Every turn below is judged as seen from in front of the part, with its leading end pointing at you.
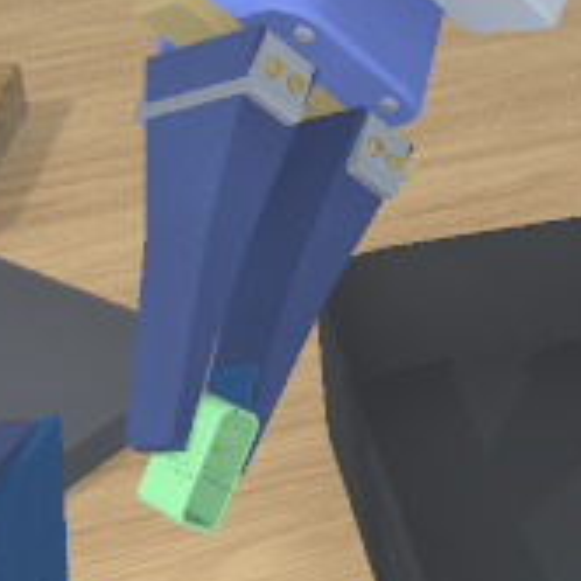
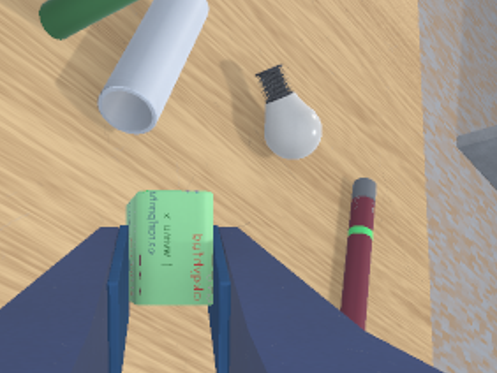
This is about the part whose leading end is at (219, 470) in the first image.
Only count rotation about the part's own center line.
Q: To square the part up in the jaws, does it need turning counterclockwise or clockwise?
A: Clockwise
